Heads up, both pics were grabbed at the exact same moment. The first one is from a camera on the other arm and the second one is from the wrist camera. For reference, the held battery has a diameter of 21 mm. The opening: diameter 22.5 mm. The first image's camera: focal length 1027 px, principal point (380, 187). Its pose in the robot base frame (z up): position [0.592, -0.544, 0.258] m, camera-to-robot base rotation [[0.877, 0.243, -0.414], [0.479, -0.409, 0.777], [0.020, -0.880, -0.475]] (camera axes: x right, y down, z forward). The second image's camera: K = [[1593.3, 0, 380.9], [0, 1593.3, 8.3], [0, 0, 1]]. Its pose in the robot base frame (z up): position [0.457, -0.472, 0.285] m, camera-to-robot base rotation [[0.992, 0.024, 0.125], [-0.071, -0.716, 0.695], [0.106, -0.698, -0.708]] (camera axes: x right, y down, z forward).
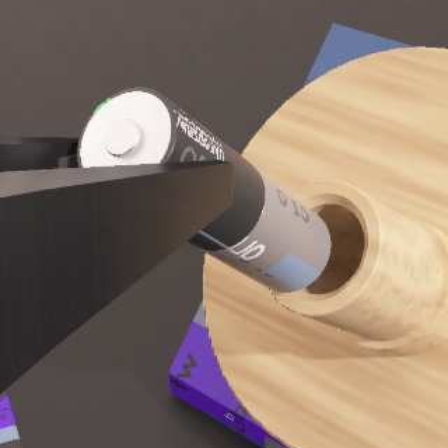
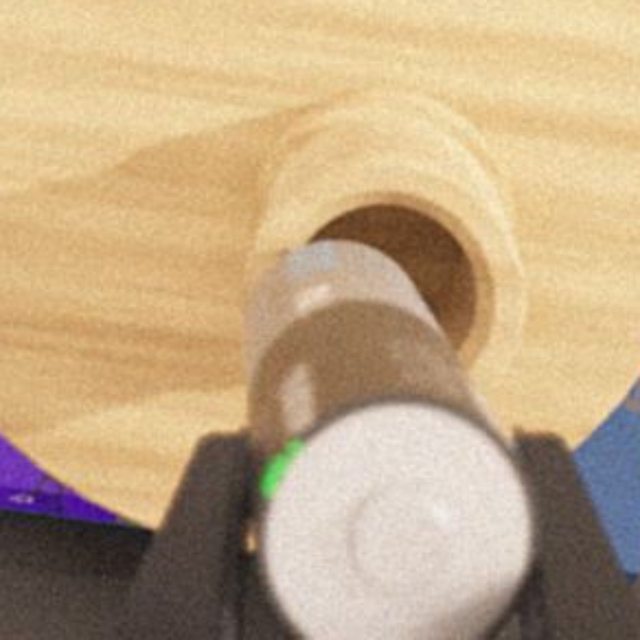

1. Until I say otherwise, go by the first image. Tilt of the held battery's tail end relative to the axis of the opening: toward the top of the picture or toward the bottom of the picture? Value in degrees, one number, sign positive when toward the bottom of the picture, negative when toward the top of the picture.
-5
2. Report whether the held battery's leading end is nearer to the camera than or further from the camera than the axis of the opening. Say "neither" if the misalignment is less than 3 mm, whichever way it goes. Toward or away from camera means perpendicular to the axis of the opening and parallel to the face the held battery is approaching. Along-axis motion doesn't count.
further
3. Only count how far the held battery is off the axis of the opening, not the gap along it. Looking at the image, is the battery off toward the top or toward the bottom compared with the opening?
It's off toward the bottom of the image.
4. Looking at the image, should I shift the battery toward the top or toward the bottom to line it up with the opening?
Shift it toward the top of the image.
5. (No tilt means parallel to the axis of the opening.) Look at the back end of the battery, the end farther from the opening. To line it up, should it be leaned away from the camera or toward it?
Away
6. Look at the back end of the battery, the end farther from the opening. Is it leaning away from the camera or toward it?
Toward it
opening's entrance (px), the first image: (319, 246)
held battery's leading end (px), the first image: (291, 250)
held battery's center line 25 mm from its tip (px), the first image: (242, 217)
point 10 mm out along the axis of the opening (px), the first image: (297, 235)
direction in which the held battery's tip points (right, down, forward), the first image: [0.35, 0.34, 0.87]
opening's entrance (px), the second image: (383, 301)
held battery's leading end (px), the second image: (333, 330)
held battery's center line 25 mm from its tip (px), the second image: (350, 383)
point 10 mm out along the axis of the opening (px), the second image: (383, 324)
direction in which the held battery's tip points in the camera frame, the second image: [-0.10, -0.01, 1.00]
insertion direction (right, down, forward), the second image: [0.00, -0.08, 1.00]
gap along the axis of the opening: 2.2 mm
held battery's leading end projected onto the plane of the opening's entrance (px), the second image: (334, 324)
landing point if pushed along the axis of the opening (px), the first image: (296, 252)
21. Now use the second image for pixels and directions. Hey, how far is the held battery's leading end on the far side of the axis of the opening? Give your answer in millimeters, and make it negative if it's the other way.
3.1
